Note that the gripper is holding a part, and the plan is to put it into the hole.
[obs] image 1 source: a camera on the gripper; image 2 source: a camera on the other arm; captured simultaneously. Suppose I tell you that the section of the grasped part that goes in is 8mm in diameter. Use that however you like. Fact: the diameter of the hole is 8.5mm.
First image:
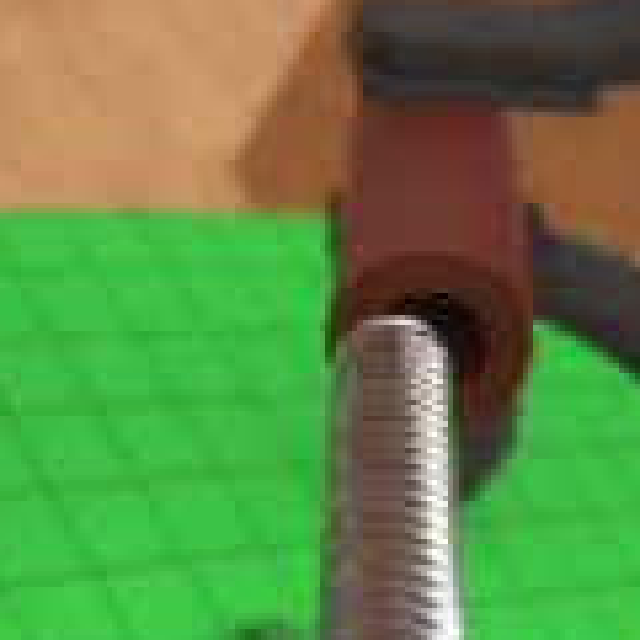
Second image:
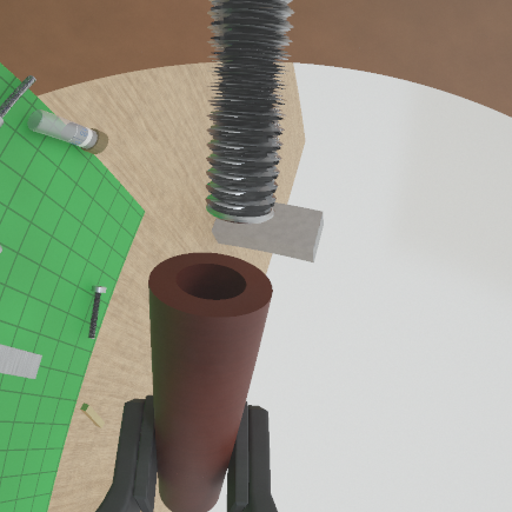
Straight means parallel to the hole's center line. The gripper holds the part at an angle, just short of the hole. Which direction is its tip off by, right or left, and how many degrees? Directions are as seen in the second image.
Right, 2 degrees
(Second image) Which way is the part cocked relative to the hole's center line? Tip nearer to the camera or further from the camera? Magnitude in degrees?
further, 1°
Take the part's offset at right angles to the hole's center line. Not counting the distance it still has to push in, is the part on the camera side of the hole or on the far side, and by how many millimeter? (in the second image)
On the far side, 3.0 mm.
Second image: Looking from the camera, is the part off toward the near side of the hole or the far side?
Far side
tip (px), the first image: (391, 362)
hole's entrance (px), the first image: (429, 344)
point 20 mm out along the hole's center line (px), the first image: (427, 496)
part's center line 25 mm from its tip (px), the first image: (388, 601)
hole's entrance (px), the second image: (211, 280)
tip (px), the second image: (239, 211)
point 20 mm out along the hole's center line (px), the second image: (226, 112)
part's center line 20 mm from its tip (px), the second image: (249, 40)
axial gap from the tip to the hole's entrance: 8.2 mm
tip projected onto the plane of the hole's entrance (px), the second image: (232, 270)
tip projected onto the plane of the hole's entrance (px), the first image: (394, 307)
